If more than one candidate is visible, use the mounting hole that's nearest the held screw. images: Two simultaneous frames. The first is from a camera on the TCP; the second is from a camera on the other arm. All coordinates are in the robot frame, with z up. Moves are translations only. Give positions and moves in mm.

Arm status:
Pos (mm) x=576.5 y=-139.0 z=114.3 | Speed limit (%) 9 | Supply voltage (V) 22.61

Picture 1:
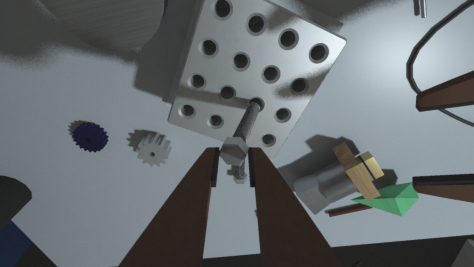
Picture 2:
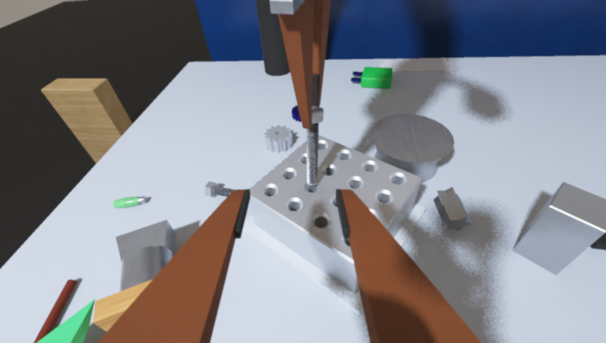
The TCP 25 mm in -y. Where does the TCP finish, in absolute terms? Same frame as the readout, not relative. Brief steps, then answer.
Now at x=576.5 y=-139.0 z=114.3
Move by x=0.0 y=-25.0 z=0.0
x: 576.5 + 0.0 = 576.5
y: -139.0 - 25.0 = -164.0
z: 114.3 + 0.0 = 114.3
Answer: x=576.5 y=-164.0 z=114.3
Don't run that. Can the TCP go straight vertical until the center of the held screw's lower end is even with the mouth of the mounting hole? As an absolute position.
x=576.5 y=-139.0 z=111.1
